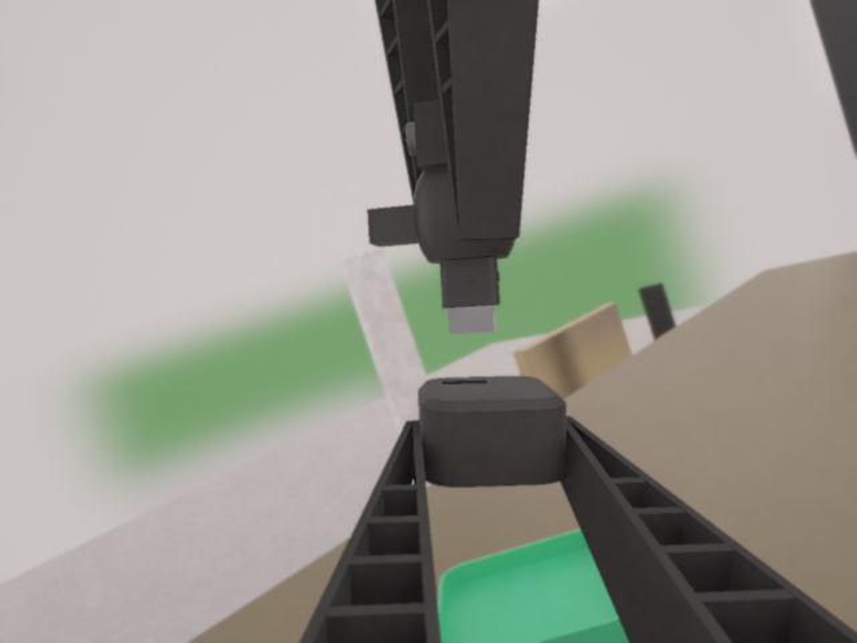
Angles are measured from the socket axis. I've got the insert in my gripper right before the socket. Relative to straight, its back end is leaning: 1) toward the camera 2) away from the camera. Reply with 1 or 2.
2
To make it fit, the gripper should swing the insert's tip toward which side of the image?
Left
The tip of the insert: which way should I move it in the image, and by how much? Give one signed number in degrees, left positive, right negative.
3°
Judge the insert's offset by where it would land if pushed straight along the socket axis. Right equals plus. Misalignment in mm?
2 mm
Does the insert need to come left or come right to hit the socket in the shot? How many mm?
Left, 2 mm
